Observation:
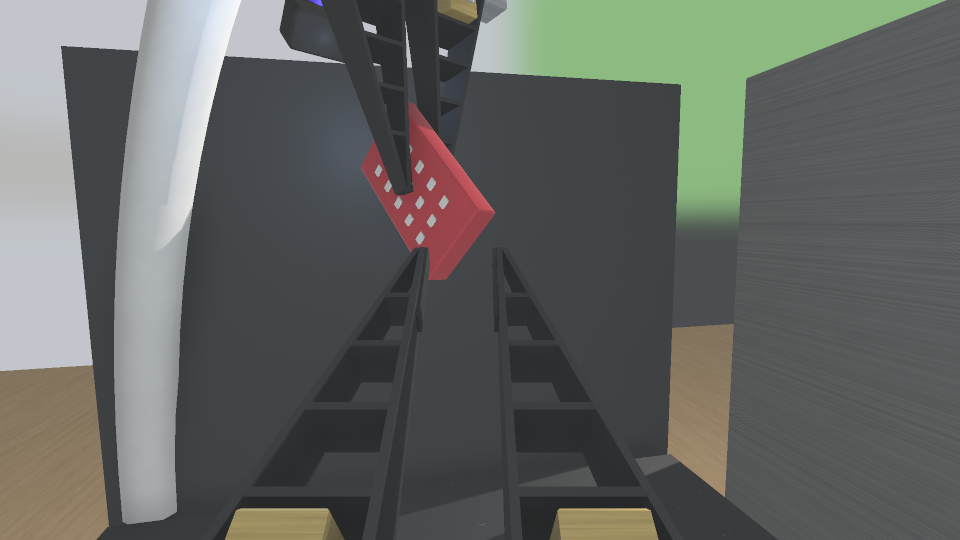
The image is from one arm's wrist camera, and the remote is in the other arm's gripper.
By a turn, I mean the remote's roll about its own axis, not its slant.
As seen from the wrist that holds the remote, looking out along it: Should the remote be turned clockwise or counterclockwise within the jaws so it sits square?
Clockwise

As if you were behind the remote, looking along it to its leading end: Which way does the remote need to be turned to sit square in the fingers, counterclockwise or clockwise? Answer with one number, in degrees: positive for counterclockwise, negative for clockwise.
-5

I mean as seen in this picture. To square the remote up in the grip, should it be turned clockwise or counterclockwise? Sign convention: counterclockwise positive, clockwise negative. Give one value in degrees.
+5
